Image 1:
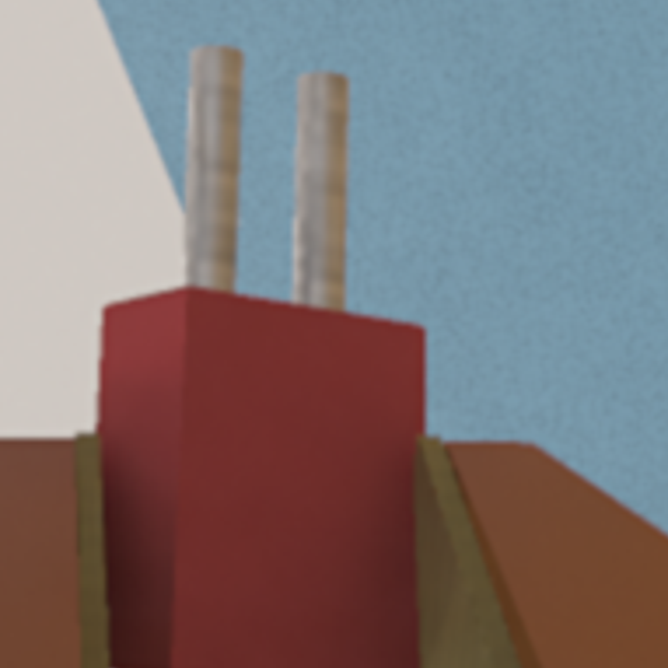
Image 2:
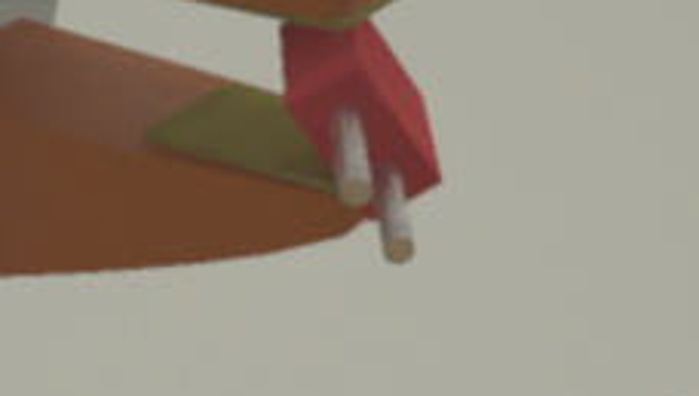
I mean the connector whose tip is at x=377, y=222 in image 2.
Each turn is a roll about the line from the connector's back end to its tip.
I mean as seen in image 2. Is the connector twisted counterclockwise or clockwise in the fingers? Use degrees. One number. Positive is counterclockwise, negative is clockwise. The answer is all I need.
29
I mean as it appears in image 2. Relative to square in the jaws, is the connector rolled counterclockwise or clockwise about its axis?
counterclockwise
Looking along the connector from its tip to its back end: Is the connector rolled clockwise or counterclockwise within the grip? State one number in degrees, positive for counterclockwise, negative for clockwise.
29
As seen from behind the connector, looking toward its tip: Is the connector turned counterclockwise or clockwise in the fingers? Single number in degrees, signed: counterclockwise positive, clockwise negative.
-29
